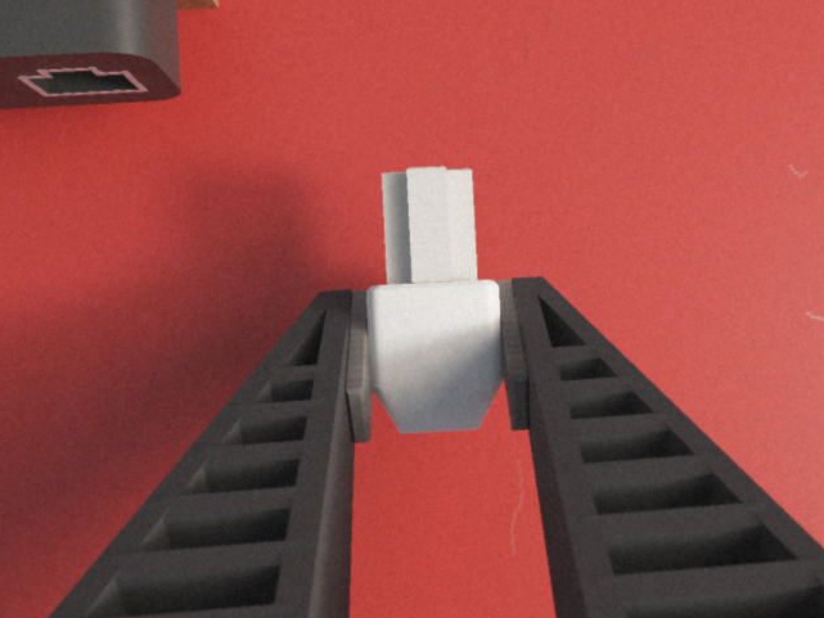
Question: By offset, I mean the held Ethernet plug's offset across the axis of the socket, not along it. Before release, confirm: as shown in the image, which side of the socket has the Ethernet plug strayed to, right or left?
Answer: Right
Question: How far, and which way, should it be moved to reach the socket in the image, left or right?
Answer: 43.6 mm left
